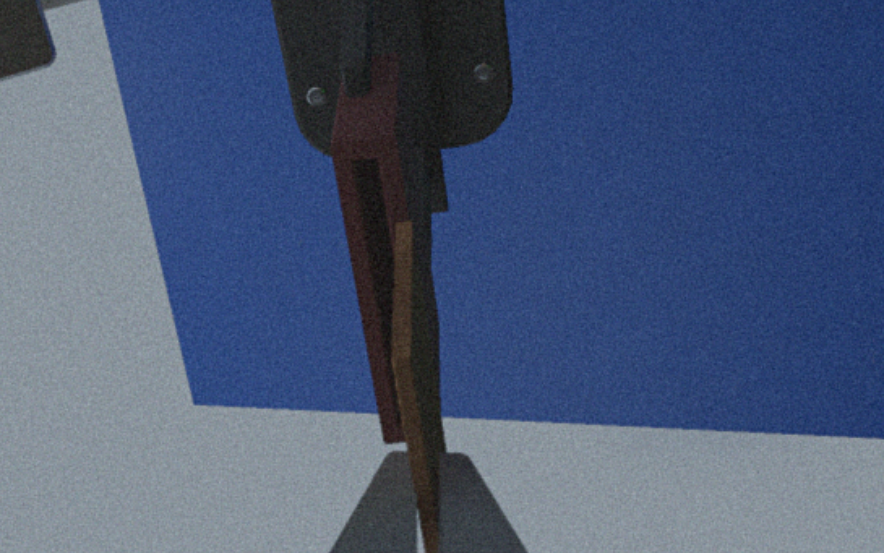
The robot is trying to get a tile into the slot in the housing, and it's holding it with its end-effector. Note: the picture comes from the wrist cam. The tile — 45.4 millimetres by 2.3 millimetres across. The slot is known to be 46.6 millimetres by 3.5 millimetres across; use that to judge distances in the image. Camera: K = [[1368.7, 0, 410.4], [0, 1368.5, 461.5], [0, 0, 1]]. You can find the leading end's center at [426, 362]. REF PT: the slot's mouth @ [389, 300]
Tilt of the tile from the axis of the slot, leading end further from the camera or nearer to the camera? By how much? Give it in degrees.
0.0°
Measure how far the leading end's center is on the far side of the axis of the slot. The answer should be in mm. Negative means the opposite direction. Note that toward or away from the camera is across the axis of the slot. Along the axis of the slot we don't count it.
2
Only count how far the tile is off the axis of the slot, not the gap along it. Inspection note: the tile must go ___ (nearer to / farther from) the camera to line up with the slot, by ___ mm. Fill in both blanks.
Nearer to, 2 mm
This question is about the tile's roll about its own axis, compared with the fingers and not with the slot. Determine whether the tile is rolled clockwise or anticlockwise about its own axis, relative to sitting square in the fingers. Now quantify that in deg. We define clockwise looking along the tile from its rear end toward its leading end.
anticlockwise, 9.9°
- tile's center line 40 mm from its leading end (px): [427, 516]
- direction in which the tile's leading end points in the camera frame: [0.00, -0.54, 0.84]
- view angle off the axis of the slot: 26.0°
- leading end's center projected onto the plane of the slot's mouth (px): [425, 313]
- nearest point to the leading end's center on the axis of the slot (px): [387, 348]
